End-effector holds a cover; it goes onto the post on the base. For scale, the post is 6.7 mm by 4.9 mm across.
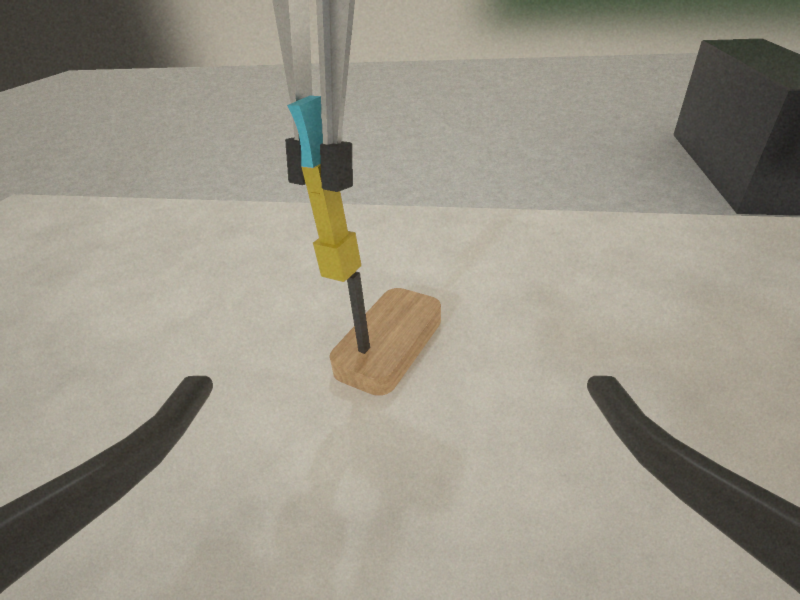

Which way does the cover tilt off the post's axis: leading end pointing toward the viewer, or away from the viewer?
Toward

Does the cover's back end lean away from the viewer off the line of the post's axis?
Yes

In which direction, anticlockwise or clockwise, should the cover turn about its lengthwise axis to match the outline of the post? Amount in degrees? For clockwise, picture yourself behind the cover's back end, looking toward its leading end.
Anticlockwise, 1°

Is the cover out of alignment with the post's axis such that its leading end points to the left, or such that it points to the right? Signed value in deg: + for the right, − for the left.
2

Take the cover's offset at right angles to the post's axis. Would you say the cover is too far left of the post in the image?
Yes

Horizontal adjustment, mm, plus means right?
6 mm

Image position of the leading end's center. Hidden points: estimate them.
(341, 271)

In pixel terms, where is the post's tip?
(353, 274)

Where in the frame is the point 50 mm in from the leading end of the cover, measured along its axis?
(323, 187)

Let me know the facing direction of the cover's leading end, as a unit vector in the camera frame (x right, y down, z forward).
[0.11, 0.80, 0.59]

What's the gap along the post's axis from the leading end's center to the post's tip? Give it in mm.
3 mm

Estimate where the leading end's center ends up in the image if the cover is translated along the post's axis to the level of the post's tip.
(342, 275)
